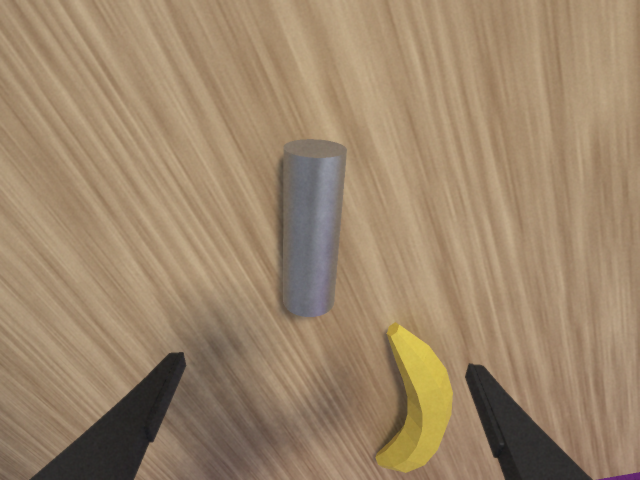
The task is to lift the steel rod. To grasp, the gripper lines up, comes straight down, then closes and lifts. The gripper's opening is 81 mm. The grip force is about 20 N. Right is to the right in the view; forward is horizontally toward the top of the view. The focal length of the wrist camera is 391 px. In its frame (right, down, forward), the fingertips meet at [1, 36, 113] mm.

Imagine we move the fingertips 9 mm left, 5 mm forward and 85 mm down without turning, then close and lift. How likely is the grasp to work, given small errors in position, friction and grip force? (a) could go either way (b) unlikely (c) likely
a

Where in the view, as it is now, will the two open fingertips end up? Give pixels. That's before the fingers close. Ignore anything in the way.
[225, 214] and [397, 220]

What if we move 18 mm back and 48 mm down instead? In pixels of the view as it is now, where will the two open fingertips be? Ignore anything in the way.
[230, 303] and [425, 310]

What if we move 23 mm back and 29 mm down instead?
[220, 343] and [433, 352]

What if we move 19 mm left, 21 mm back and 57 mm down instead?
[194, 294] and [376, 301]

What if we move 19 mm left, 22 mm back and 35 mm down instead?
[175, 331] and [380, 339]

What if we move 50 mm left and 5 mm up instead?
[4, 365] and [289, 377]

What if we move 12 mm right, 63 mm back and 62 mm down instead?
[271, 356] and [431, 363]

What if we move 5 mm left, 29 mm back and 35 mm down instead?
[214, 345] and [415, 353]
